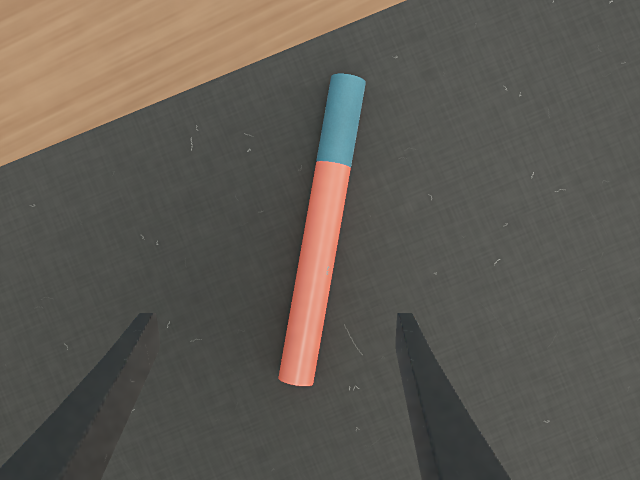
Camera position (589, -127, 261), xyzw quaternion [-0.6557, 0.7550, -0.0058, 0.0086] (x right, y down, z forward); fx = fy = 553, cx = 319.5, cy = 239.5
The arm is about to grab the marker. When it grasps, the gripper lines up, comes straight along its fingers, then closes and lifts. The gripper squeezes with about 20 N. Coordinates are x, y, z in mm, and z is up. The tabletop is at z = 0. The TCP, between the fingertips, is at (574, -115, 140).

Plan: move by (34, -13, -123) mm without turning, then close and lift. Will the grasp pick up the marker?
No.

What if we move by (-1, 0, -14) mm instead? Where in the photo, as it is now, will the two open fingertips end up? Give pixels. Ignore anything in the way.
(176, 323) and (388, 323)
